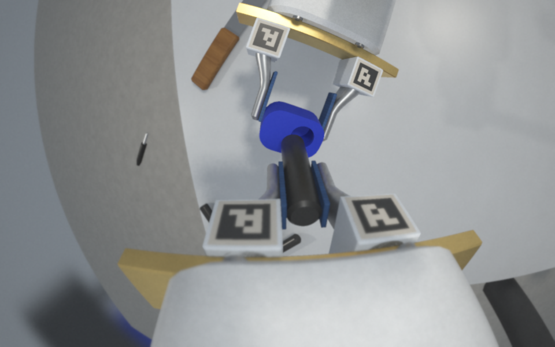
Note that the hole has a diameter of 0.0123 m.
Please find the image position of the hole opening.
(302, 137)

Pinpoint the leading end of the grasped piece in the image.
(292, 143)

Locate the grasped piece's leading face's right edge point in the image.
(301, 141)

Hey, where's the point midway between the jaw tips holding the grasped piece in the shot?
(296, 171)

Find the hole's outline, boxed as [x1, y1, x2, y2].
[290, 126, 314, 147]

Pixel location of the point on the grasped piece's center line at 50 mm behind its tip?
(304, 215)

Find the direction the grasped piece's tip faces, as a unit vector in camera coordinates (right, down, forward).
[-0.02, -0.56, 0.83]

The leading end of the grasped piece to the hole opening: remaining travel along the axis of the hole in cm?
0.28 cm

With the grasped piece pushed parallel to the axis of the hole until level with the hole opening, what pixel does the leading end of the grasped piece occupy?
(291, 141)

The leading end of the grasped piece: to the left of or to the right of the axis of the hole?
Left

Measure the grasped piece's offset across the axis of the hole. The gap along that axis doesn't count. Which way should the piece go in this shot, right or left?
It should go right.

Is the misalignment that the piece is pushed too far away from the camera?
Yes

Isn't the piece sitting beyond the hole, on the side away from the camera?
Yes

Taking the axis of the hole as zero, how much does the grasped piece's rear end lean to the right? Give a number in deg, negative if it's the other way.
0
